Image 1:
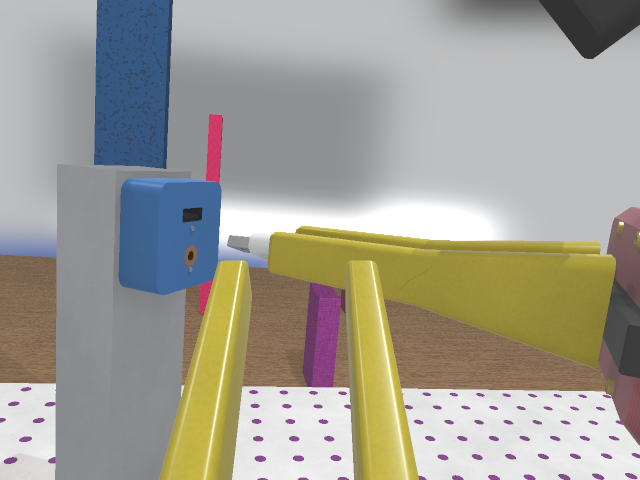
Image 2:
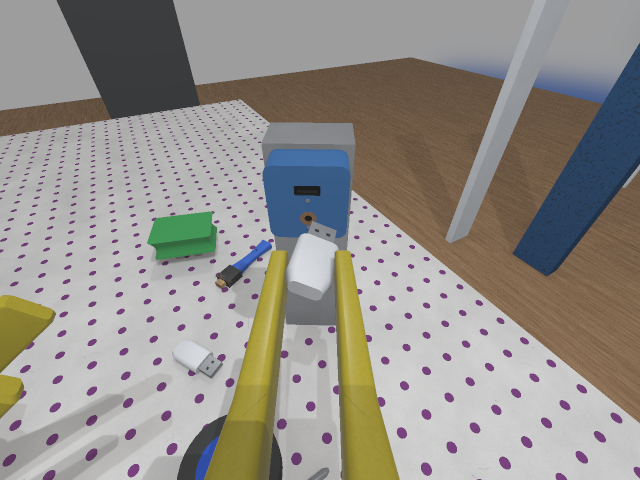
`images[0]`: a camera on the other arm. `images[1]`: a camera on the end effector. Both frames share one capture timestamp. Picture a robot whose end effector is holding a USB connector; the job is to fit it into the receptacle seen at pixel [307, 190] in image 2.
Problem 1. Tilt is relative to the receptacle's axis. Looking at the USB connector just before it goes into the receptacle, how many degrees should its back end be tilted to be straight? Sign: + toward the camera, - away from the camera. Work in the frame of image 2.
-4°
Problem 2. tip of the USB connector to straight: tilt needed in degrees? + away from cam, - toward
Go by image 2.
-4°
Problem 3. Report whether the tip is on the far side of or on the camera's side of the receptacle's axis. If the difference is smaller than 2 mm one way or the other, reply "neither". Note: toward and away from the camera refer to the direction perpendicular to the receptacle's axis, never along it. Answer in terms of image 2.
far side
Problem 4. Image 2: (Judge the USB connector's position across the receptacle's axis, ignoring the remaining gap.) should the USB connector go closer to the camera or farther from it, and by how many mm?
closer to the camera, 10 mm
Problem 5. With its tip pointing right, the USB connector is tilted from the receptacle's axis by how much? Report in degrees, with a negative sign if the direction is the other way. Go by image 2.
8
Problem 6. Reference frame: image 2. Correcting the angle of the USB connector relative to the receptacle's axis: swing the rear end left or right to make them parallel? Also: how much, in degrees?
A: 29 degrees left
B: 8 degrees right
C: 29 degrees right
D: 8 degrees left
B
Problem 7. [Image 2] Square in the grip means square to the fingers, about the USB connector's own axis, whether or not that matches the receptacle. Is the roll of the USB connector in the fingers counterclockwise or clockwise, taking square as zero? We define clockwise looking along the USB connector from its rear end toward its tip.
clockwise
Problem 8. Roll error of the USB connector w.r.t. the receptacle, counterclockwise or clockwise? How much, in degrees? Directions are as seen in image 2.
19 degrees clockwise
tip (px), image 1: [236, 243]
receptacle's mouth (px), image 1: [192, 214]
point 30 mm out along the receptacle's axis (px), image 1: [260, 224]
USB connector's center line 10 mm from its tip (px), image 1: [257, 245]
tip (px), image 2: [323, 229]
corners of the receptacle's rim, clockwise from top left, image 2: [293, 185], [320, 186], [320, 195], [294, 195]
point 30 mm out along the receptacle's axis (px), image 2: [302, 231]
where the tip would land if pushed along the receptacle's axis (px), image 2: [323, 208]
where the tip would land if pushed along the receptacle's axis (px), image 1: [203, 238]
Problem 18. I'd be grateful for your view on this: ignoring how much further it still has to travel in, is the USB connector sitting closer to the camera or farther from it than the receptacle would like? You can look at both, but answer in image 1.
farther
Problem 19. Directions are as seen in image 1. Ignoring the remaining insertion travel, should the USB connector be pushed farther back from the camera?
No.
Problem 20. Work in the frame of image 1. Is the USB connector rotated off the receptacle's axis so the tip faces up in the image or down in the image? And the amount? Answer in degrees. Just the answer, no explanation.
3 degrees down
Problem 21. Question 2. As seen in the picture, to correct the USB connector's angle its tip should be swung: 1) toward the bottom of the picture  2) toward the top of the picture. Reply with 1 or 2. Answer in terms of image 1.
2
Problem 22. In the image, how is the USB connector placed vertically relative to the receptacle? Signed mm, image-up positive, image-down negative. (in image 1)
-9 mm
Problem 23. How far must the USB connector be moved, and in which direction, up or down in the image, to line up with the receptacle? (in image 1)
9 mm up
